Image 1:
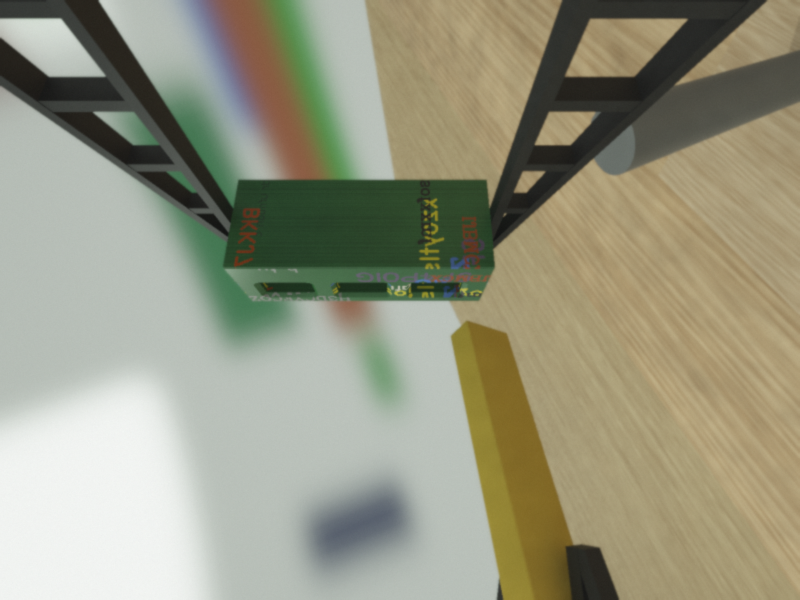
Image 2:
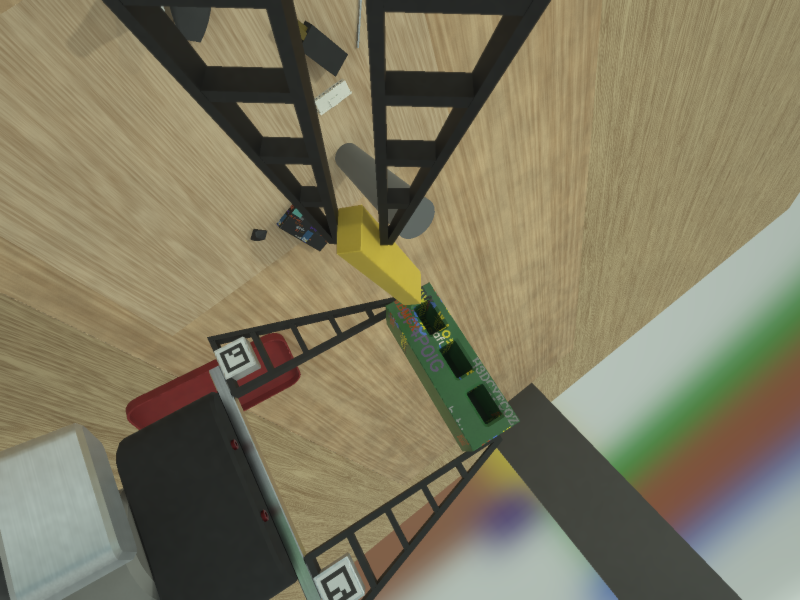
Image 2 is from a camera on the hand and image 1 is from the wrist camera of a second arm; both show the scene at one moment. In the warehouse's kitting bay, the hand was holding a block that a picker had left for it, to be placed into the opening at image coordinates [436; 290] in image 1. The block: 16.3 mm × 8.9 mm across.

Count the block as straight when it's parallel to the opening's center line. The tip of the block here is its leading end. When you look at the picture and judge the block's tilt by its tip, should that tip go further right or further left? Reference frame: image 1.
The tip should go further right.

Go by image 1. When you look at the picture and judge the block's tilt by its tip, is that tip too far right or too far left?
The tip is too far left.

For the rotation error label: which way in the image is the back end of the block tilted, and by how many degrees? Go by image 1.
Right, 7°

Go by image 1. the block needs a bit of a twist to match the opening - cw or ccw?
ccw

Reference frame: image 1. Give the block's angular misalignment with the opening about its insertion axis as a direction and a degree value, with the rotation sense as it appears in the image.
clockwise 31 deg

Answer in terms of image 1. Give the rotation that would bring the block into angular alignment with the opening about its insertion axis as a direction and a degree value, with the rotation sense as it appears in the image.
anticlockwise 31 deg

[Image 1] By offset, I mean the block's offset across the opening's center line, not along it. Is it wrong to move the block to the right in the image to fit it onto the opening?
Yes

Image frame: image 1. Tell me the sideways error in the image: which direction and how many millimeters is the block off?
Right, 12.9 mm

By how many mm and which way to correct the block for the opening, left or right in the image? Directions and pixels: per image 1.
12.9 mm left

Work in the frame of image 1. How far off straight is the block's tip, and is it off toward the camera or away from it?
18°, away from the camera

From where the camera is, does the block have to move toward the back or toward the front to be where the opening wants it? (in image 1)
back
